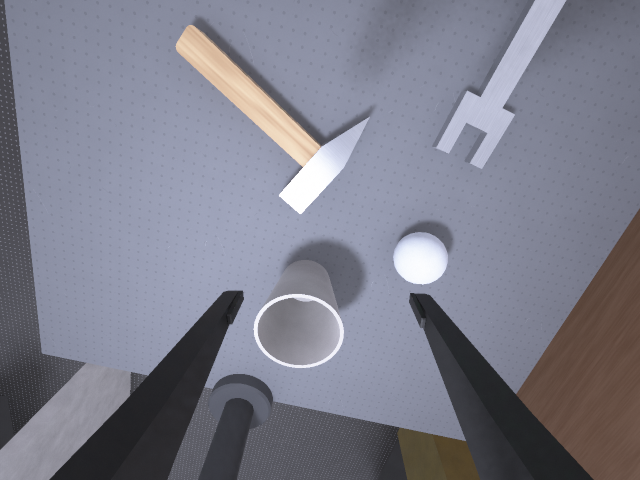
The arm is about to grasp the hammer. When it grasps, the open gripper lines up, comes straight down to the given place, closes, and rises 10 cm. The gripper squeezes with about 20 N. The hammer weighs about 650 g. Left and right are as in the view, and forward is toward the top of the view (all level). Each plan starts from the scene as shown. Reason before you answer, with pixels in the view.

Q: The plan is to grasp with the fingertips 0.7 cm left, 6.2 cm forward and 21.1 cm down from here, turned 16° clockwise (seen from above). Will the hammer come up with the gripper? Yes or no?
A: Open fingertips: [288, 111] and [353, 130]
Their height above the table: 2.1 cm
Way in: a finger hits the hammer at [354, 129].
Answer: No

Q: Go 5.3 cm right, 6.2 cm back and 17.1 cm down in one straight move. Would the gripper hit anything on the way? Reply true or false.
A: Path of the gripper's tip: [326, 295] to [381, 257]
Height above the table: 23.2 cm to 6.1 cm
Nothing is in the way.
Answer: false

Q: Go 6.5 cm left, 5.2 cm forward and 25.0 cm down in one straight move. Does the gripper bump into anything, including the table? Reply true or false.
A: Path of the gripper's tip: [326, 295] to [267, 129]
Height above the table: 23.2 cm to -1.8 cm
After 22.1 cm, a finger hits the hammer at [304, 142].
Answer: true
